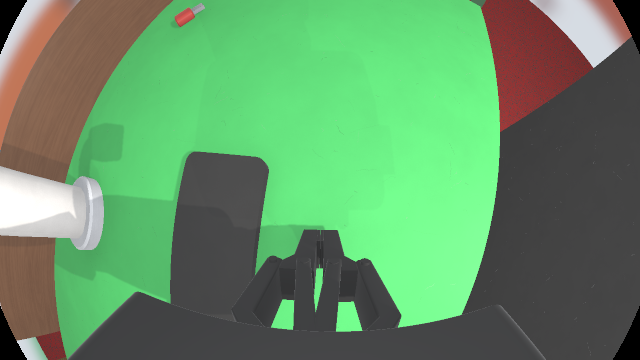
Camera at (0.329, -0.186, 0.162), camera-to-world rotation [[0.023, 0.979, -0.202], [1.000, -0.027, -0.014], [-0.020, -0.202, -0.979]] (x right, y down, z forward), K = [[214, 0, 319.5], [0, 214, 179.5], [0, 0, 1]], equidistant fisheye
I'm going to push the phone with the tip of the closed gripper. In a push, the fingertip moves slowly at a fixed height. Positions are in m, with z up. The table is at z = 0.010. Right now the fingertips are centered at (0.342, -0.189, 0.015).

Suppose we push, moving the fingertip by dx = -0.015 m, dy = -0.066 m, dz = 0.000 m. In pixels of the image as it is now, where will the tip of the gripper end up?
(230, 221)

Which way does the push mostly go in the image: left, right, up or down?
left

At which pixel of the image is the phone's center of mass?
(210, 251)

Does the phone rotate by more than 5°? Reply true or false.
true

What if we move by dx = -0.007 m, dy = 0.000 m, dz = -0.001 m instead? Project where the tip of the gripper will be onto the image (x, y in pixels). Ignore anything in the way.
(320, 232)

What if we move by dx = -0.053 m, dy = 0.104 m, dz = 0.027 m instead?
(467, 155)

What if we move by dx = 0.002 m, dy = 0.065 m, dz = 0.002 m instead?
(412, 240)
